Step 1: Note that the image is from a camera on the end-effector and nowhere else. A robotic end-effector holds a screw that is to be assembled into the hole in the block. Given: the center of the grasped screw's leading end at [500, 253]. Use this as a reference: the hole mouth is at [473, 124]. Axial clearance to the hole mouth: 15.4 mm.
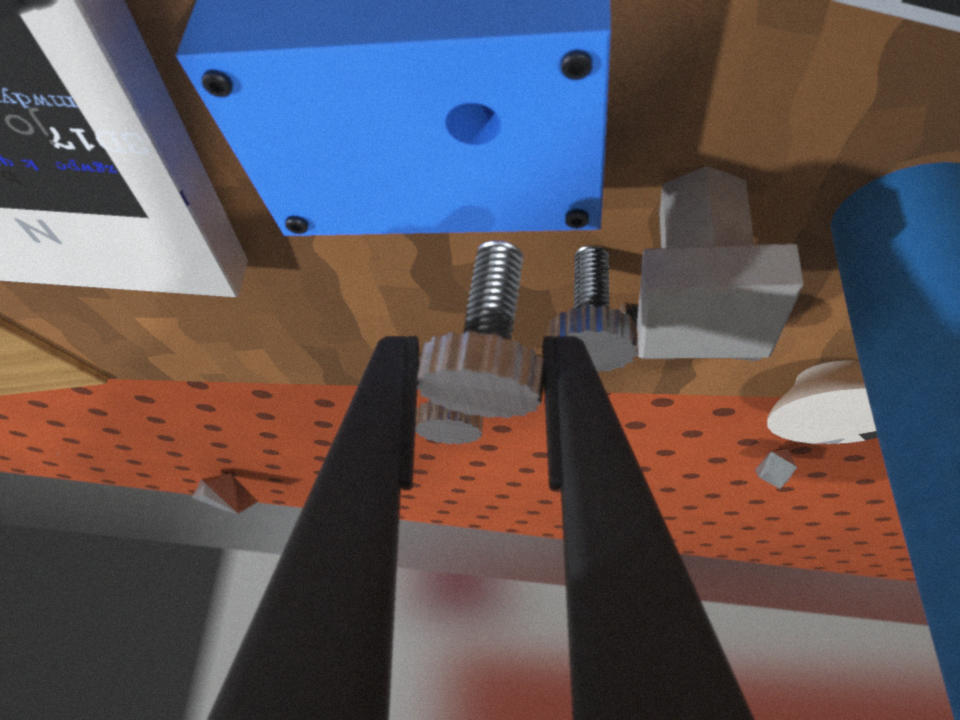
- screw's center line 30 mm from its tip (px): [479, 387]
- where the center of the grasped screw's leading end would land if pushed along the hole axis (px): [504, 194]
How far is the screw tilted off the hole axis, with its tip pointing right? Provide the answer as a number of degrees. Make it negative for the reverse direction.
4
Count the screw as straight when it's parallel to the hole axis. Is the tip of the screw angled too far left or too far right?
Too far right
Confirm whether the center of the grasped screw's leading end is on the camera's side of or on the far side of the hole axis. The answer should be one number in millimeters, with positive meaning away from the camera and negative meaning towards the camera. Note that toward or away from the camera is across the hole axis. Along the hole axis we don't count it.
19.3
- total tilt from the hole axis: 5°
